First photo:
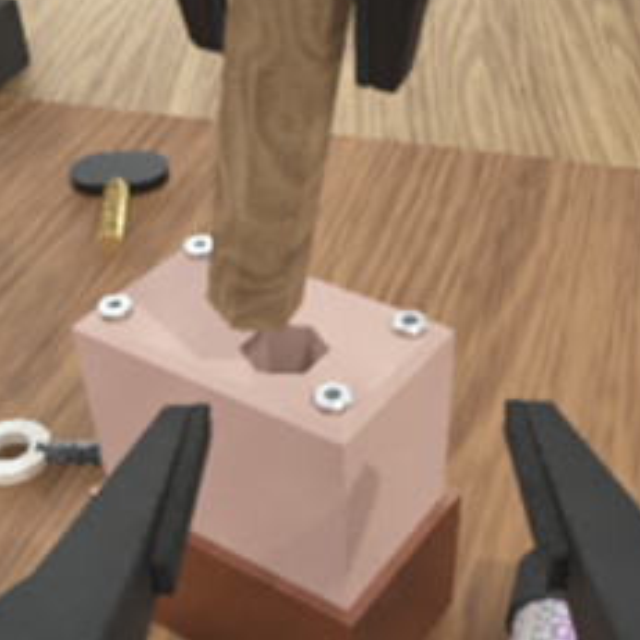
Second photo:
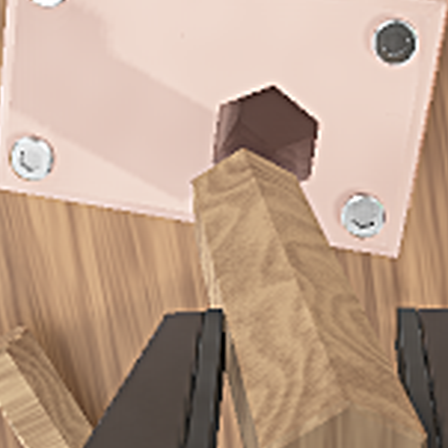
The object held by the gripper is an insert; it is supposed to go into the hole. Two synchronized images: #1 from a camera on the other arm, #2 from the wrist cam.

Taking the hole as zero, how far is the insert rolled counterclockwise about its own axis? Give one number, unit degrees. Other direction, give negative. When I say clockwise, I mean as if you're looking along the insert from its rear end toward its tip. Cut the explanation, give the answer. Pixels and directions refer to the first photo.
10

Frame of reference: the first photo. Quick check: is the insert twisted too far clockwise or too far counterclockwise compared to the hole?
counterclockwise

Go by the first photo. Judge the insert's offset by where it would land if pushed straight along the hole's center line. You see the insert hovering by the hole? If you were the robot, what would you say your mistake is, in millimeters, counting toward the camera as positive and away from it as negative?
+3.8 mm

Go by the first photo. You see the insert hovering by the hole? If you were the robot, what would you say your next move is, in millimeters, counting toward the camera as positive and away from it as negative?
-3.8 mm

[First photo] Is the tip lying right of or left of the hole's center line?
Left

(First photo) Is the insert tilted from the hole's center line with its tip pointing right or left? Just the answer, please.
Left

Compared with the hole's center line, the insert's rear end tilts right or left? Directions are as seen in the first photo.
Right

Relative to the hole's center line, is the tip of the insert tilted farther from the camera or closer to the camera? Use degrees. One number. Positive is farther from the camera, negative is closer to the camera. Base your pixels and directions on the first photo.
9

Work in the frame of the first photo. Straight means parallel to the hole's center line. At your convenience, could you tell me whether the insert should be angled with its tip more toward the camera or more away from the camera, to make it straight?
Toward
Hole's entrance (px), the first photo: [284, 348]
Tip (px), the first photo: [254, 304]
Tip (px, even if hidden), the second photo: [243, 204]
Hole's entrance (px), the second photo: [265, 142]
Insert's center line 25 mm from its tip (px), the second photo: [269, 275]
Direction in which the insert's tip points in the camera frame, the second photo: [-0.14, -0.41, 0.90]
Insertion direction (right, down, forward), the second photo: [0.07, -0.36, 0.93]
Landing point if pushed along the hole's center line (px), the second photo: [253, 182]
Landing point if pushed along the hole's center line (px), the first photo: [260, 364]
